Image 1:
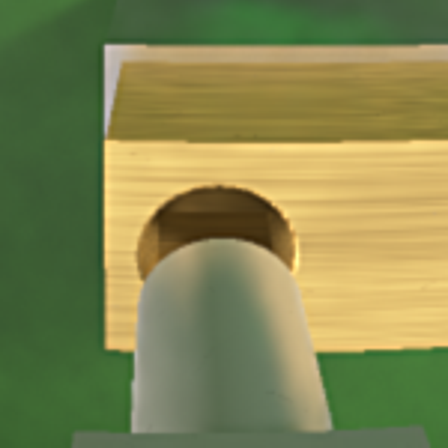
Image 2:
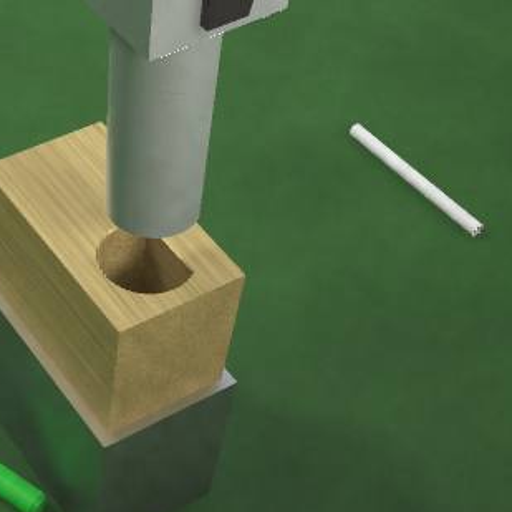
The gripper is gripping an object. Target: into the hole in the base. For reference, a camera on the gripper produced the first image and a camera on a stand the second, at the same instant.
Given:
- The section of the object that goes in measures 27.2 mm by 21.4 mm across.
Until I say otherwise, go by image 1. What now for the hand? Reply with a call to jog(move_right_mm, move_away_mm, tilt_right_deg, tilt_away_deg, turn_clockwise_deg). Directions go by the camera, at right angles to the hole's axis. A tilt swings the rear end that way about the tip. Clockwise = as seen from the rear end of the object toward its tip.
jog(0.0, 0.1, -1, 1, 0)
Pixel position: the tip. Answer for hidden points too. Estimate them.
[219, 311]
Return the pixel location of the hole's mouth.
[217, 256]
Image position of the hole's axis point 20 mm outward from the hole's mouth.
[219, 308]
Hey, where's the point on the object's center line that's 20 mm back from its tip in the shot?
[225, 370]
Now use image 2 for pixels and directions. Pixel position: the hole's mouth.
[146, 256]
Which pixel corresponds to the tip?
[152, 203]
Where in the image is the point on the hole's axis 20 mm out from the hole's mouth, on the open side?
[152, 206]
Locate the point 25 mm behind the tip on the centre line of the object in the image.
[158, 132]
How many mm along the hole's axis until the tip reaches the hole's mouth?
21.1 mm
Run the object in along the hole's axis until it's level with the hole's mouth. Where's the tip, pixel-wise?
[146, 256]
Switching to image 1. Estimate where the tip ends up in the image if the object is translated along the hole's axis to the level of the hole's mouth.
[217, 256]
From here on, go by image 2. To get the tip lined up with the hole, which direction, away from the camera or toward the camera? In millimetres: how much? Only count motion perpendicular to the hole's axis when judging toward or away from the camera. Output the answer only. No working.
0.1 mm away
